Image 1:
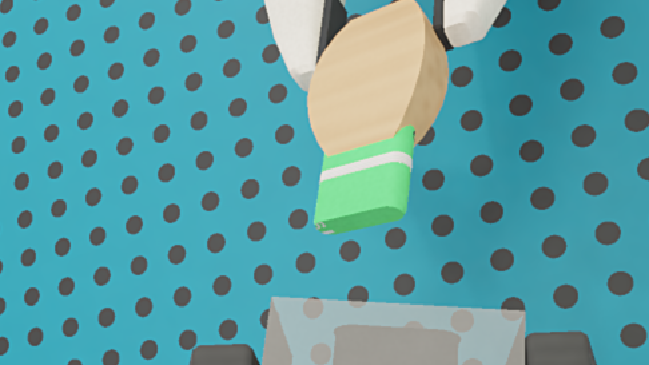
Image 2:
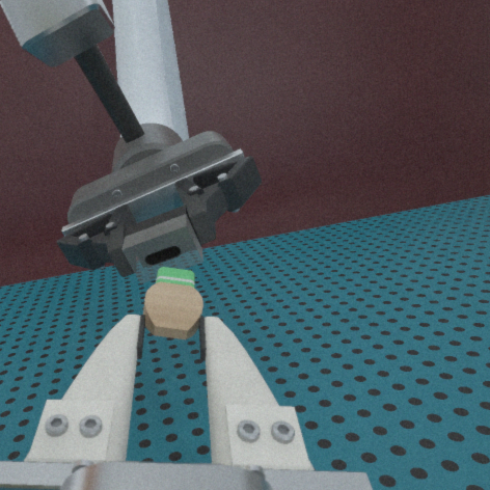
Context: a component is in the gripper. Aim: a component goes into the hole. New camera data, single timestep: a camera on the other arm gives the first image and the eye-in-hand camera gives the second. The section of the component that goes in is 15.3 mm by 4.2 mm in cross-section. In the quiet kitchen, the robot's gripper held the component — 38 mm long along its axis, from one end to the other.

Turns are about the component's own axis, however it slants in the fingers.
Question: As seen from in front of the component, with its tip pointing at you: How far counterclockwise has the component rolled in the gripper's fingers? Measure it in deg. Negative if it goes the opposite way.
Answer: 5.7
